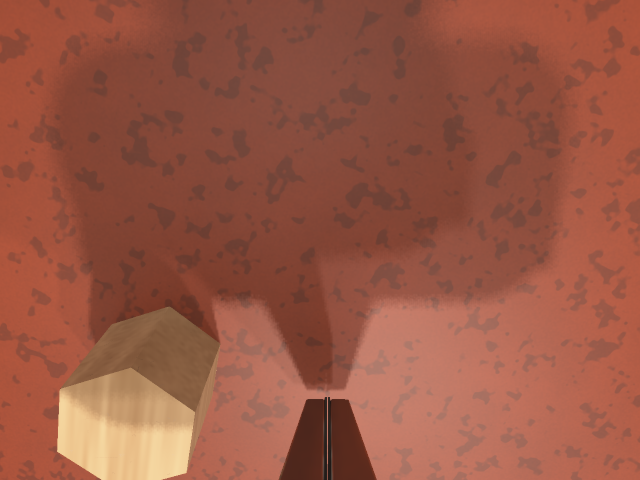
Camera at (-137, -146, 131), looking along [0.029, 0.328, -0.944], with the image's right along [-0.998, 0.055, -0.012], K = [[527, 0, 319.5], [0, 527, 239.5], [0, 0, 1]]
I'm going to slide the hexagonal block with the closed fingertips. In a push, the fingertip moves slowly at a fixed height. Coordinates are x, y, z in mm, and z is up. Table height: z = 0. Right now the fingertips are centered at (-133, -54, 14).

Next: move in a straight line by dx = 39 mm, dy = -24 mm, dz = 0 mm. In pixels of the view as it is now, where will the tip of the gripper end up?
(168, 350)

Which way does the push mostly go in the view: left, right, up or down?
left

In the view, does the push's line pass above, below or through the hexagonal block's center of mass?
Above it

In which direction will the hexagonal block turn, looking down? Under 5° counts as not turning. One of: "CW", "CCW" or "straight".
CCW
